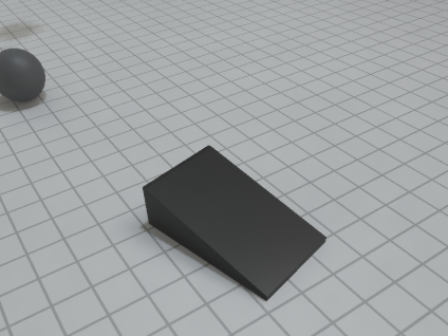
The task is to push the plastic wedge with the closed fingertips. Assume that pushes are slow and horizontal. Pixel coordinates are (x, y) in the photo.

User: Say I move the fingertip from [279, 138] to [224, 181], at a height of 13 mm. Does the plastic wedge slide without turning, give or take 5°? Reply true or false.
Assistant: false
